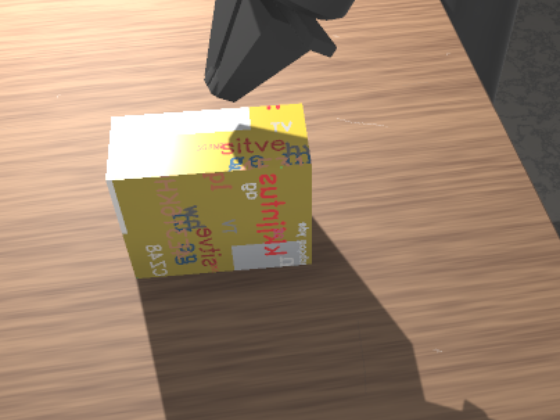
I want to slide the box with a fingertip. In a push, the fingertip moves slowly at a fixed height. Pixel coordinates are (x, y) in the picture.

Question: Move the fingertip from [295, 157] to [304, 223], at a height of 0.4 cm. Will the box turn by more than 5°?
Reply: Yes.
